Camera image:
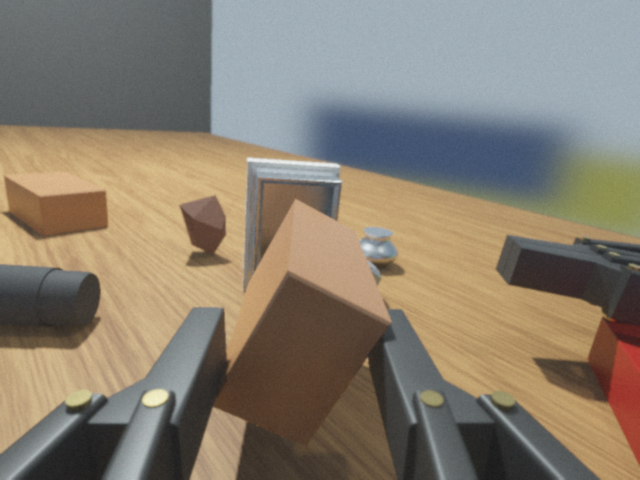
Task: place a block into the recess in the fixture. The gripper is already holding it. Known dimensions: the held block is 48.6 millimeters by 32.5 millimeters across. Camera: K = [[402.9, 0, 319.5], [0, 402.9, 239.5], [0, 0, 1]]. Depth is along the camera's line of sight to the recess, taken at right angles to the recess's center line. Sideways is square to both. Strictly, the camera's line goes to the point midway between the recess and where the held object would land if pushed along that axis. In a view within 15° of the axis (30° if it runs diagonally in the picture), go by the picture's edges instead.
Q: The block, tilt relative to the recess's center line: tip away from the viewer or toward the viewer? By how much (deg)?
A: Away, 5 deg

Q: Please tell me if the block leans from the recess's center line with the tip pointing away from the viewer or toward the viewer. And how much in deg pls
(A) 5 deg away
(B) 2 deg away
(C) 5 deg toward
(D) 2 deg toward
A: A

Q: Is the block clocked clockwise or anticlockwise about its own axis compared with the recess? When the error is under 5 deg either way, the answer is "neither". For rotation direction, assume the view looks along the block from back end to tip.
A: Clockwise

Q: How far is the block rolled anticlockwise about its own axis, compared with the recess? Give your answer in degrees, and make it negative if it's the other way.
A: -24

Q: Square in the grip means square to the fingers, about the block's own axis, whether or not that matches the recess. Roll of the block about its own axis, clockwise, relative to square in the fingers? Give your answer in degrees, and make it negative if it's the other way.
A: +28

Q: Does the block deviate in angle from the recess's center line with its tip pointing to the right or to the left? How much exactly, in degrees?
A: Right, 8 deg

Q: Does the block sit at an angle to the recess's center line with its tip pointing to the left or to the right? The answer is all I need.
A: Right
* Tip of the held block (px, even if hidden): (301, 257)
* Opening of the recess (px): (296, 234)
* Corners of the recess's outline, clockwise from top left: (264, 183), (335, 187), (325, 279), (259, 279)
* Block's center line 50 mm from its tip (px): (299, 304)
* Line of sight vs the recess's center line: 20 deg
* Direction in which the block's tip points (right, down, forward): [-0.03, -0.31, 0.95]
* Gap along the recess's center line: 28.2 mm
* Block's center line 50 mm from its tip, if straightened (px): (321, 305)
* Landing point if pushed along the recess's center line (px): (293, 238)
